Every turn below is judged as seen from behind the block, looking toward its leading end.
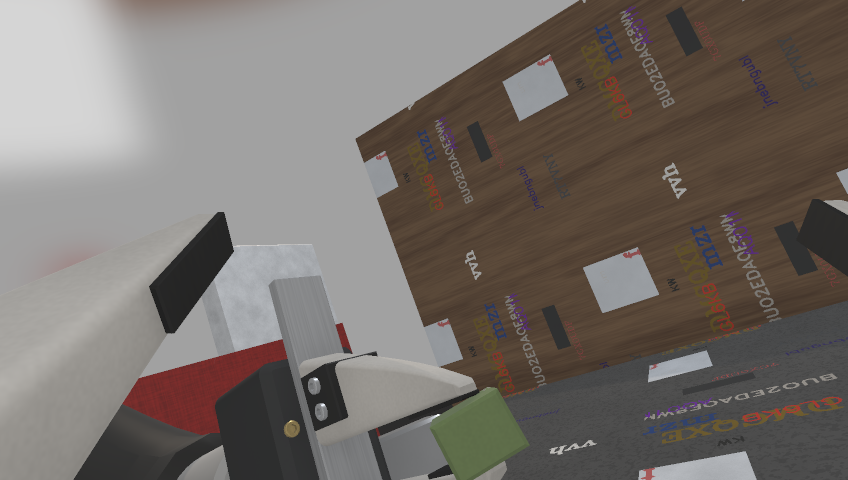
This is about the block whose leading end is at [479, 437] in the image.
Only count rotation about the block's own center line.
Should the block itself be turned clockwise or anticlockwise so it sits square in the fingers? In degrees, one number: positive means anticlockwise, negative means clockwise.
9

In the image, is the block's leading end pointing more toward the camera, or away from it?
toward
